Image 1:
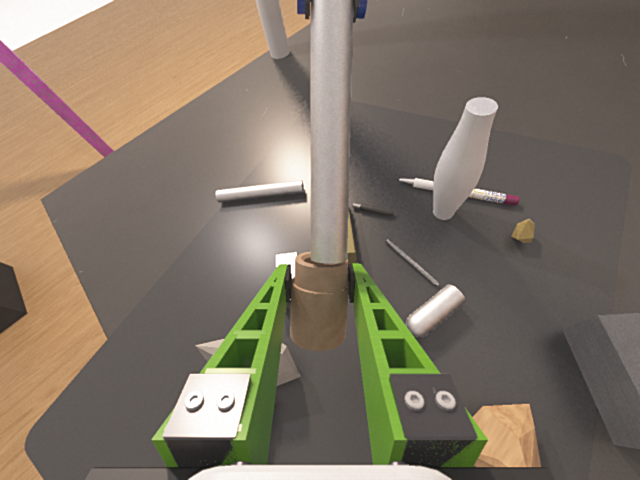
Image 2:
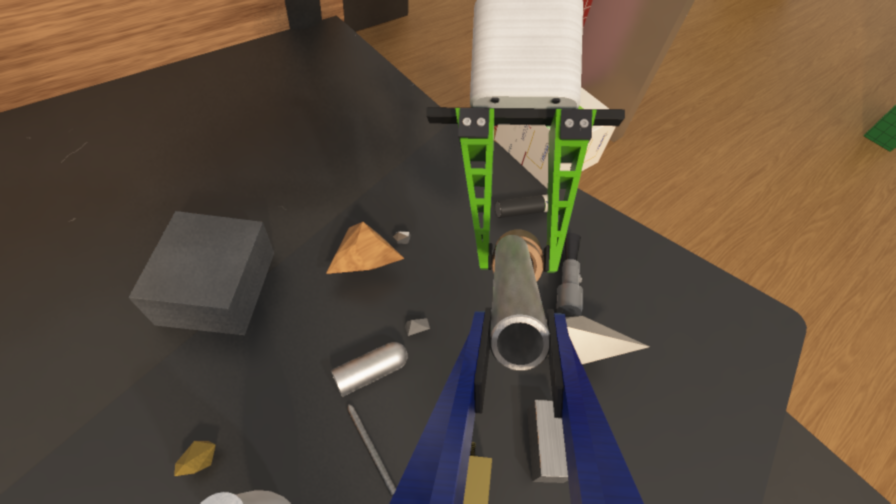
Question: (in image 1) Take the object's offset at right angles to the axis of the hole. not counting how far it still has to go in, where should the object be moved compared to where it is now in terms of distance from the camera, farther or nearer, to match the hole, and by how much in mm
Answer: farther, 9.2 mm
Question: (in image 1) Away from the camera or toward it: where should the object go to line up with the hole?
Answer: Away from it
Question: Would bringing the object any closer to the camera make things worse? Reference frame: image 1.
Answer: Yes
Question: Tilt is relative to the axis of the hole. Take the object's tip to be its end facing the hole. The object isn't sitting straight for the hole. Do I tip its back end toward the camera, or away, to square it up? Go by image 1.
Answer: Toward
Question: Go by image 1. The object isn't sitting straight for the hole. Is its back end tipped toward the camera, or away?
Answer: Away
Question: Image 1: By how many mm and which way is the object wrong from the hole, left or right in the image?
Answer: 3.7 mm right
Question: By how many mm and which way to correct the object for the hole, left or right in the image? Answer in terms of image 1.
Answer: 3.7 mm left
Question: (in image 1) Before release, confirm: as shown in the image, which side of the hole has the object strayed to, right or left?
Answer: Right
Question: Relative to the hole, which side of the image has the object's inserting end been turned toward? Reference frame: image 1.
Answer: Right
